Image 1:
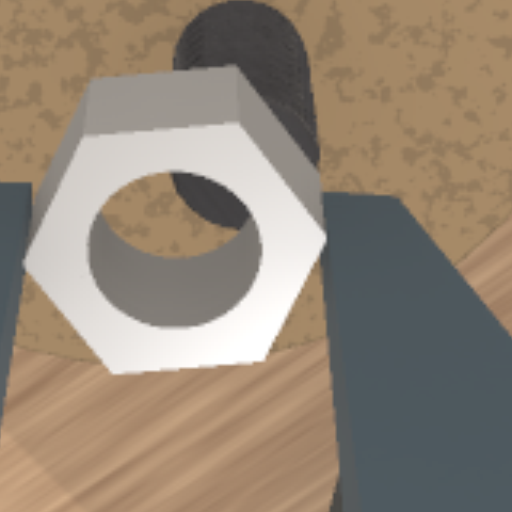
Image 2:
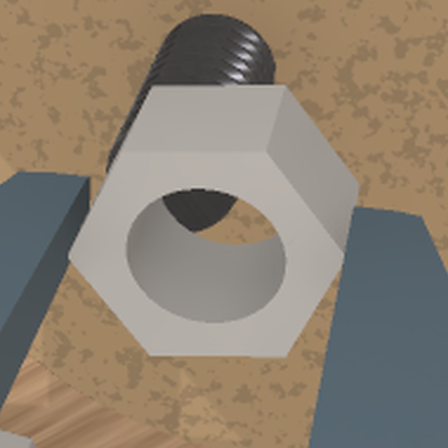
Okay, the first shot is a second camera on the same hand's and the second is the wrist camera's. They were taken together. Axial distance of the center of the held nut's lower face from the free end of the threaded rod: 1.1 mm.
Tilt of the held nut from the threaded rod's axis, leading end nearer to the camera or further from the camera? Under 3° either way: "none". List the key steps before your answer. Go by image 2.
If it were straight, the held nut would be seen about 36° from end-on
It's seen about 36° from end-on
Its back end leans 36 - 36 = 0°
=> none
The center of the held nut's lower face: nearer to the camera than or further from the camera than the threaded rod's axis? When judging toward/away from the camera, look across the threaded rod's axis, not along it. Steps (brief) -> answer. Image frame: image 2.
Image 2: leading end at (230, 182), threaded rod at (171, 180)
Image 1: leading end at (176, 184), threaded rod at (244, 165)
Let g be the gap along the axis, d the offset away from image 2's camera, and s the offset to the right in image 2
s ≈ 4.8 mm
In image 2 it looks -1.5 mm out along the axis: 0.59 g + 0.81 d - 0.03 s = -1.5
In image 1 it looks 1.2 mm out along the axis: 0.45 g - 0.84 d - 0.3 s = 1.2
Solving: g = 1.2 mm, d = -2.5 mm
=> Nearer
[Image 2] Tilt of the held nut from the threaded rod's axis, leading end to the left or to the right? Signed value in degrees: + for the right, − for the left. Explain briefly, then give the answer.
Leading end at (230, 182)
10 mm back along its center line: (206, 255)
If it were straight, that would be at (206, 255)
The difference has a component of 0.1 px to the left
At about 12.79 px/mm, that's 0.1 / 12.79 = 0.0 mm
Its back end leans asin(0.0 / 10) = 0° that way
=> 0
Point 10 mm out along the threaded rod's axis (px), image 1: (247, 228)
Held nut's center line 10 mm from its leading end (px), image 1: (174, 249)
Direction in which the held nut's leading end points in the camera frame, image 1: [0.01, -0.26, 0.96]
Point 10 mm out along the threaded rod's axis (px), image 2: (142, 252)
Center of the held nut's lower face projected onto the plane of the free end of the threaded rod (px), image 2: (232, 175)
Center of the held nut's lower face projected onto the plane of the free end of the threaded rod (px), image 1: (176, 178)
